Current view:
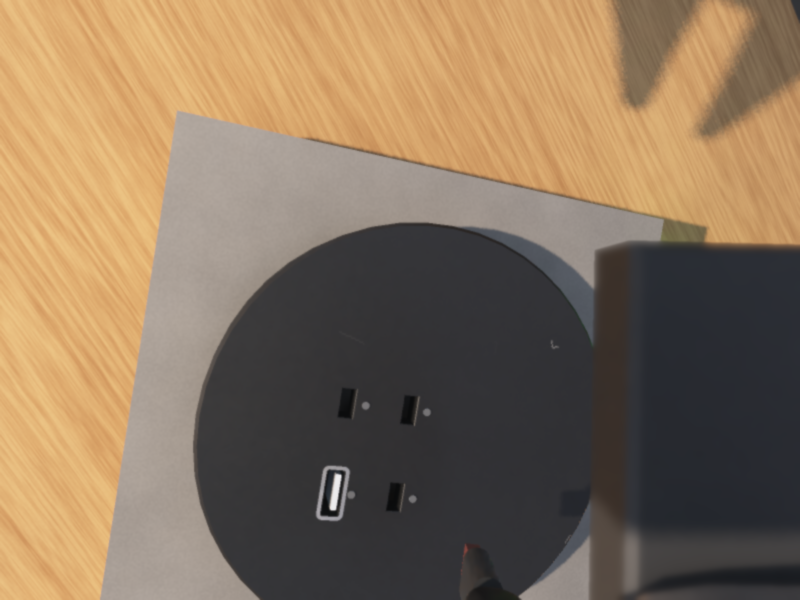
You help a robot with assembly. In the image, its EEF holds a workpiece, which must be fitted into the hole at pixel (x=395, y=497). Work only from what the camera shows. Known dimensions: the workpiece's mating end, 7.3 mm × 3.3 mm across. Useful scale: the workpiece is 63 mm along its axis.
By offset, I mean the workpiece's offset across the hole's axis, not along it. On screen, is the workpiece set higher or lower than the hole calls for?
lower
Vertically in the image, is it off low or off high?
Low
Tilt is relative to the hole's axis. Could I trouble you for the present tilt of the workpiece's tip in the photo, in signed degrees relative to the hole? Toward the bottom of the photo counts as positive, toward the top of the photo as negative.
+4°
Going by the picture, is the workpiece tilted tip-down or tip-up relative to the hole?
tip-down
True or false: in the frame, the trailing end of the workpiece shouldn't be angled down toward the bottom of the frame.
False
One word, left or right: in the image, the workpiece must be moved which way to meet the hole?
left
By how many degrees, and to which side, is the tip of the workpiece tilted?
13° to the right
